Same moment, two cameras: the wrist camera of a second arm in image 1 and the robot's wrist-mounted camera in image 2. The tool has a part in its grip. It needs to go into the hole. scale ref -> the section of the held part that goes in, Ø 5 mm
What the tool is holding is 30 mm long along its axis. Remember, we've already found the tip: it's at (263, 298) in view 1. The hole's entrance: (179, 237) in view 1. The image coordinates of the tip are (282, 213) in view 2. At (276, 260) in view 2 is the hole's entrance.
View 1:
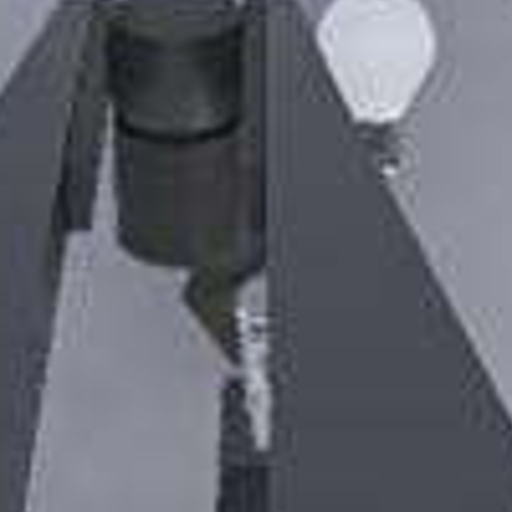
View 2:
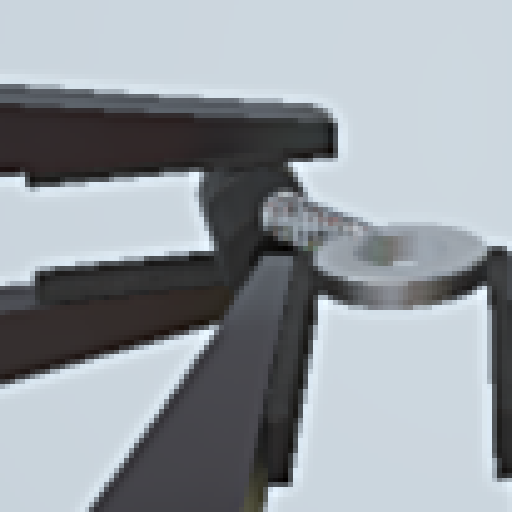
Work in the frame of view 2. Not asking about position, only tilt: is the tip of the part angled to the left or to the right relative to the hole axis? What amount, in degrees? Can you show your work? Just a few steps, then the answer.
Tip at (282, 213)
30 mm back along its center line: (451, 286)
If it were straight, that would be at (332, 323)
The difference has a component of 125.2 px to the right
At about 11.01 px/mm, that's 125.2 / 11.01 = 11.4 mm
Its back end leans asin(11.4 / 30) = 22° that way, so its tip points to the left
Final answer: Left, 22°

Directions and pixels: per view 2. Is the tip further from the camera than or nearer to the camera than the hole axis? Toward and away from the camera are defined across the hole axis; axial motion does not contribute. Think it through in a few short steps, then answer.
View 2: tip at (282, 213), hole at (276, 260)
View 1: tip at (263, 298), hole at (179, 237)
Let g be the gap along the axis, d the offset away from view 2's camera, and s the offset to the right in view 2
s ≈ 2.5 mm
In view 2 it looks -4.3 mm out along the axis: 0.38 g + 0.92 d - 0.01 s = -4.3
In view 1 it looks 5.8 mm out along the axis: 0.87 g - 0.17 d - 0.45 s = 5.8
Solving: g = 6.5 mm, d = -7.3 mm
Final answer: Nearer
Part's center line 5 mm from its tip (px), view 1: (265, 330)
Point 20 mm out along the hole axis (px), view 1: (182, 422)
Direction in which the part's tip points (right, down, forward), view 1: [-0.04, -0.73, -0.68]
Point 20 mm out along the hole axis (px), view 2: (306, 331)
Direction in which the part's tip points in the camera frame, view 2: [-0.62, -0.19, 0.76]
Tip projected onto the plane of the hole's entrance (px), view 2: (273, 193)
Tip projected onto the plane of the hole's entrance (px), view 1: (263, 237)

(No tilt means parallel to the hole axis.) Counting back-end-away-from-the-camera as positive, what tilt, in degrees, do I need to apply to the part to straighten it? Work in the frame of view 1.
-23 degrees

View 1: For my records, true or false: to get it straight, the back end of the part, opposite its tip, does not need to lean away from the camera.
True
